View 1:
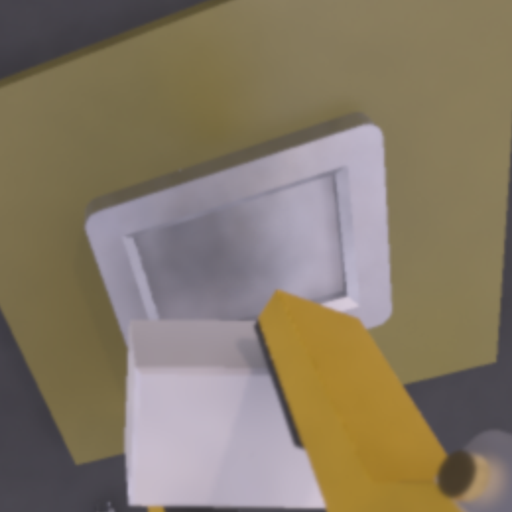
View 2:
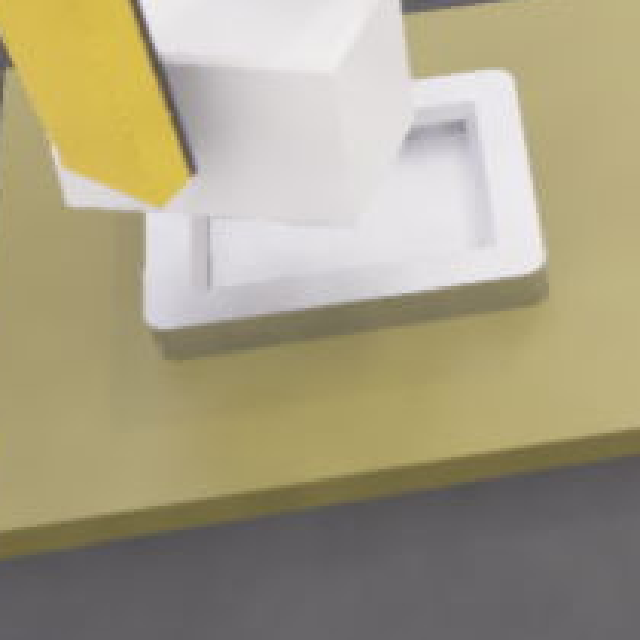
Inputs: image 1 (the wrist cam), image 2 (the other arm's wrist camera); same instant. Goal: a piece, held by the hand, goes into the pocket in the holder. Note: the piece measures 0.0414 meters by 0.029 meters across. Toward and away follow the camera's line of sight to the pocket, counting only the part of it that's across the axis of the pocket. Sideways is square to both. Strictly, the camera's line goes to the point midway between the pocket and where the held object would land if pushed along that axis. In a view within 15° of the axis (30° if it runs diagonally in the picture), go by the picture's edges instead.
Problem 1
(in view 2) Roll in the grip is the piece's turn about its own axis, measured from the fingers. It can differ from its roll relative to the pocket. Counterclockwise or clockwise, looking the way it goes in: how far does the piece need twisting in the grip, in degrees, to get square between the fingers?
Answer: clockwise, 21.4 degrees

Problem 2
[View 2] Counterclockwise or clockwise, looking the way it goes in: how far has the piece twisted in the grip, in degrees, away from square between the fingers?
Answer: counterclockwise, 21.4 degrees

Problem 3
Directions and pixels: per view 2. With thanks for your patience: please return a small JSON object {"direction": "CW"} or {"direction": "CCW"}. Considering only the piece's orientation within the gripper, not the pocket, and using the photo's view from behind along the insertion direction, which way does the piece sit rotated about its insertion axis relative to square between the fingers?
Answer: {"direction": "CCW"}

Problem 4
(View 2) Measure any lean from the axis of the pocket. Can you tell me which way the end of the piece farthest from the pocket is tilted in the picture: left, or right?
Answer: Right

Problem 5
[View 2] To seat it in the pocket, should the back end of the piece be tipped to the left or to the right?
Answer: left

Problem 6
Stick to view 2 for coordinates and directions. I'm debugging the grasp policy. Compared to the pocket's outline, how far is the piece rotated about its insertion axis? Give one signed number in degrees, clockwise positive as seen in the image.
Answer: 18.9°

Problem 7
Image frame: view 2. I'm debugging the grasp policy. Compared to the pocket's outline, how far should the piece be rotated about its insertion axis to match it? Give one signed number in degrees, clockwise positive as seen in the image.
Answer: -18.9°

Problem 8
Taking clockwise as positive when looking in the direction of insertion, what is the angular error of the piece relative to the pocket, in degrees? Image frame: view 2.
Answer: 18.9°

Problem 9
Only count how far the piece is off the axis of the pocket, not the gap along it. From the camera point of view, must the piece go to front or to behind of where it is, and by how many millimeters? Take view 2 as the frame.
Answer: To behind, 11 mm

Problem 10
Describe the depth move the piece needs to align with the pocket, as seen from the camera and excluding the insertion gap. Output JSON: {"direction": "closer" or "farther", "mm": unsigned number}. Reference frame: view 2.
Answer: {"direction": "farther", "mm": 11}

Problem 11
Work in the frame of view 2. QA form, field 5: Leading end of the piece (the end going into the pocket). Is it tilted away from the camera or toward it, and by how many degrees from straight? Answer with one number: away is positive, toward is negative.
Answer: -11.6°

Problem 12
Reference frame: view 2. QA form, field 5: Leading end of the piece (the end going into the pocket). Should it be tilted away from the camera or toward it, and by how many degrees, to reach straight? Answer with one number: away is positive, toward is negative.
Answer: 11.6°

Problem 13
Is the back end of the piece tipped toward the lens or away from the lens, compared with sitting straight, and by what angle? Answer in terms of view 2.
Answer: Away from the lens, 11.6°

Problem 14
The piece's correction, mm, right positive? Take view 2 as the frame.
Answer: 12 mm

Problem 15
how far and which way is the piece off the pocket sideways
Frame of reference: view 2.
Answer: 12 mm left
